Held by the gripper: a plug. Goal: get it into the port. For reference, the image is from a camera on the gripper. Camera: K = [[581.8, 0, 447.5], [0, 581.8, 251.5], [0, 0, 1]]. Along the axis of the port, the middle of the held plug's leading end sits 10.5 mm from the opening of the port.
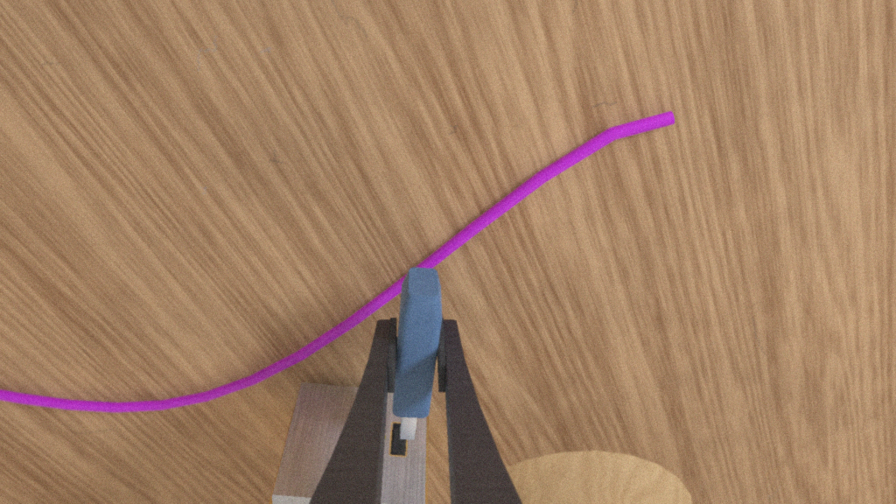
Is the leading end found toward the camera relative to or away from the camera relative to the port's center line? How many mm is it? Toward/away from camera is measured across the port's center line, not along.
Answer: toward, 2 mm
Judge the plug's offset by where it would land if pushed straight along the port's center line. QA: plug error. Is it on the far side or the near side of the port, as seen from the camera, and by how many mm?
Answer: Near side, 2 mm
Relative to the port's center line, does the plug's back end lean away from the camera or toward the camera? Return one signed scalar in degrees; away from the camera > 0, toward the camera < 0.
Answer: 0.1
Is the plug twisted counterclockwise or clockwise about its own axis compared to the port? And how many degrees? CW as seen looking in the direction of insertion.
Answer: counterclockwise, 1.1 degrees
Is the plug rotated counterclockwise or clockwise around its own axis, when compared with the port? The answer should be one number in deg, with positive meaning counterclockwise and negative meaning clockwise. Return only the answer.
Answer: 1.1
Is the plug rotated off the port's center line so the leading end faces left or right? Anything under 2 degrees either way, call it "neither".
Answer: right
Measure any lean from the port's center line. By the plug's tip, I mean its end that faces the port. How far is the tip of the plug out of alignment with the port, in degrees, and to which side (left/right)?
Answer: 2.6 degrees, right
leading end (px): (408, 423)
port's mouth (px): (398, 439)
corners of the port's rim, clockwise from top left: (392, 422), (407, 424), (405, 456), (390, 454)
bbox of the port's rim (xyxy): [390, 422, 407, 456]
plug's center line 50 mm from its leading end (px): (422, 292)
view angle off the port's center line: 38.6 degrees
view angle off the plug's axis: 40.2 degrees
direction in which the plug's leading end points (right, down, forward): [-0.11, 0.83, 0.55]
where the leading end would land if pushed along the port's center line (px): (404, 445)
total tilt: 2.6 degrees
